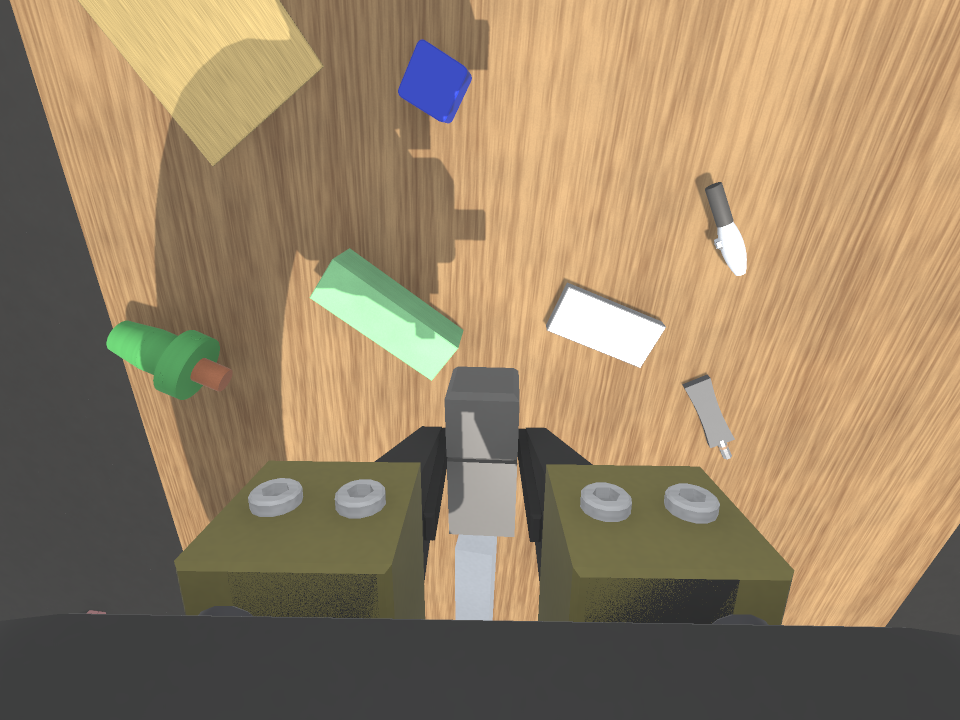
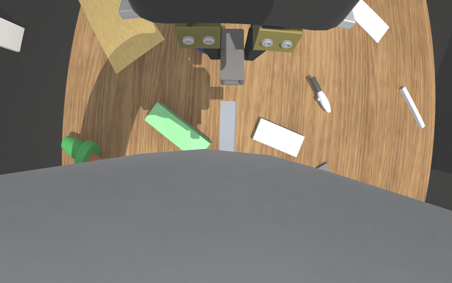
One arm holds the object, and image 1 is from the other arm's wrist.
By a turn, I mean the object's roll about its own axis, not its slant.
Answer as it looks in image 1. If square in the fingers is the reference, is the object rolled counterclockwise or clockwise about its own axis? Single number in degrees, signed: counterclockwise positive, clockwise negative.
-7

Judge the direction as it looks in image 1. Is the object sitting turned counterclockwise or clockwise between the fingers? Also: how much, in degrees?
clockwise, 7 degrees

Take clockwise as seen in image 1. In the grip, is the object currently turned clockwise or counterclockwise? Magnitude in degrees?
clockwise, 7 degrees

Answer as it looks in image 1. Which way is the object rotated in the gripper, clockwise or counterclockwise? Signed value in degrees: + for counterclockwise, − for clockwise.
-7
